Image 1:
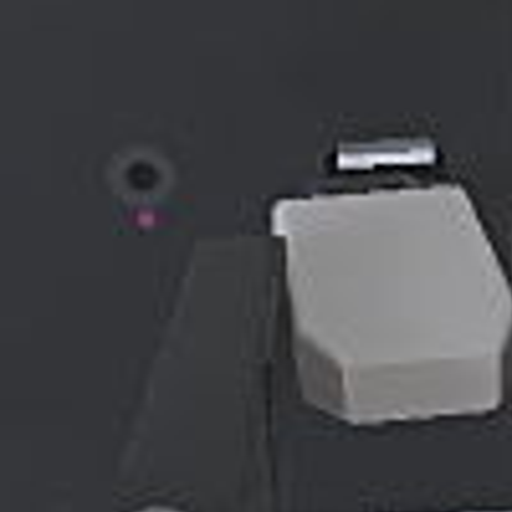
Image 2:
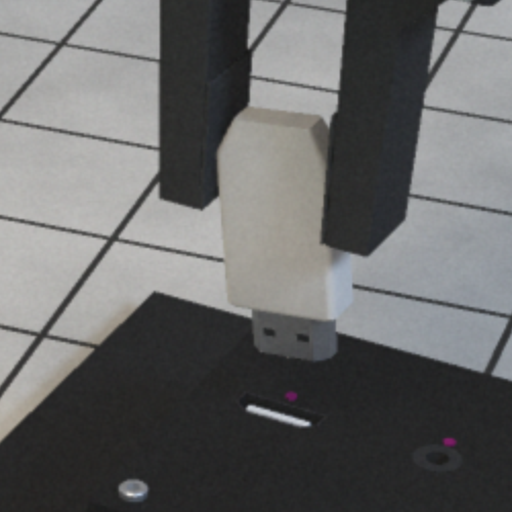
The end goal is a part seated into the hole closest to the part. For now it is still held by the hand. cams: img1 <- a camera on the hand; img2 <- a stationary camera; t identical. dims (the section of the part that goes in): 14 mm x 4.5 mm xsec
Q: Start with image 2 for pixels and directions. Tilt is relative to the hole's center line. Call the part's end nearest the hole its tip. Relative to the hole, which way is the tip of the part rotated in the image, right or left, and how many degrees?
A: Right, 7 degrees
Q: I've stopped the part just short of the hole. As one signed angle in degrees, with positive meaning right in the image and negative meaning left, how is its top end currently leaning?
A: -7°
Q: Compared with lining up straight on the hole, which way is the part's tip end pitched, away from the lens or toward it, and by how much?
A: Toward the lens, 3°
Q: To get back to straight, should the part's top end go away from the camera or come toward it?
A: Toward
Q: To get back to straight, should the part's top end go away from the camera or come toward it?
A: Toward
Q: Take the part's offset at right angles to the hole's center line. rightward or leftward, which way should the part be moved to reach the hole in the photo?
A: leftward
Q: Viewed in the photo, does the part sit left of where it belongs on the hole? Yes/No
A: No
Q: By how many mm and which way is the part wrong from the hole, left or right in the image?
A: 1.7 mm right
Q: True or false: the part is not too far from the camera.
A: True
